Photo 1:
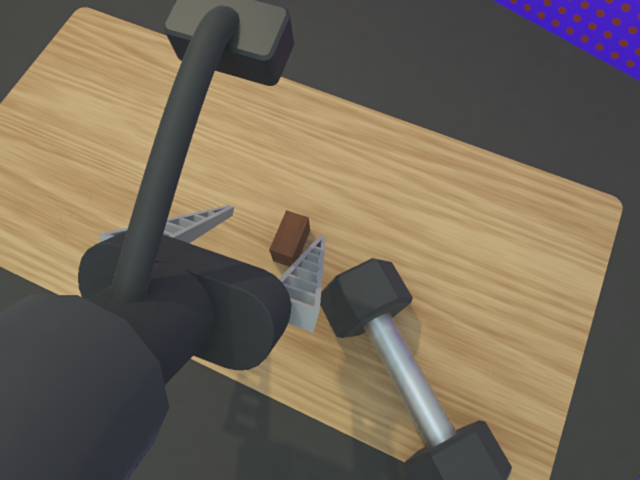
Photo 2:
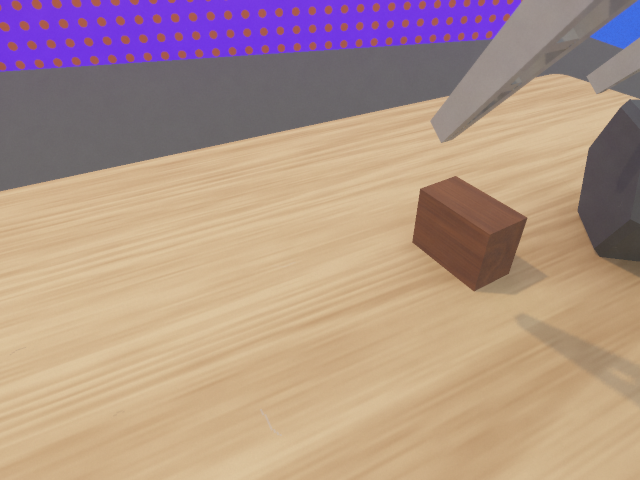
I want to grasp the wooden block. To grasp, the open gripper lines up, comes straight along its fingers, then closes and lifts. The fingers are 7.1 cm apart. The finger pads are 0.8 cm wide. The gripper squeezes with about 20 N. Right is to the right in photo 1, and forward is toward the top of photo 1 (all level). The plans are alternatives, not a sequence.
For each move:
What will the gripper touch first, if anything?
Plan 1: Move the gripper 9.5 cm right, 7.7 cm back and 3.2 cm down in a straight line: The dumbbell
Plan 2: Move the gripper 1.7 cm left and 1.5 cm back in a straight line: Nothing
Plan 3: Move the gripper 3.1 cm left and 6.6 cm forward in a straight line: Nothing
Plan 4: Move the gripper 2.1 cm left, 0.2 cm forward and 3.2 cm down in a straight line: Nothing
